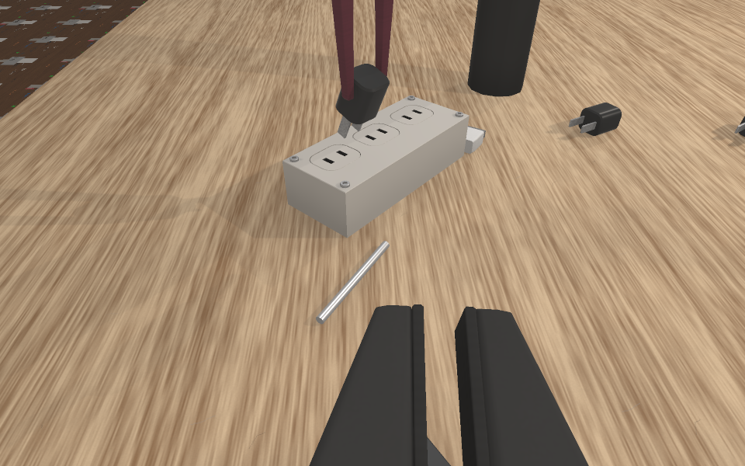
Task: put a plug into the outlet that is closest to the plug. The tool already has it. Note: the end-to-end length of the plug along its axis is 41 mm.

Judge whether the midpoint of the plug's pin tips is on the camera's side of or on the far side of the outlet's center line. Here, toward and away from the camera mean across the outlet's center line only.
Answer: Camera's side
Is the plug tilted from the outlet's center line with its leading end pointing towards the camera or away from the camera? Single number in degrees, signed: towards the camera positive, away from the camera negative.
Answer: -15
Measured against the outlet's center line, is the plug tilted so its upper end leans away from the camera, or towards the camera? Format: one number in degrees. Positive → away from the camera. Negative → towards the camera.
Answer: -15
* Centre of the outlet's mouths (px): (335, 156)
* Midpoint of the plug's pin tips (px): (348, 131)
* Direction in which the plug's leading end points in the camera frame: [-0.30, 0.58, 0.76]
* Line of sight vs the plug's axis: 51°
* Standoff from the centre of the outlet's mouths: 22.2 mm
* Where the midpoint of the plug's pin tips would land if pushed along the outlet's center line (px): (349, 163)
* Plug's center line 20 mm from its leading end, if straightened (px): (347, 100)
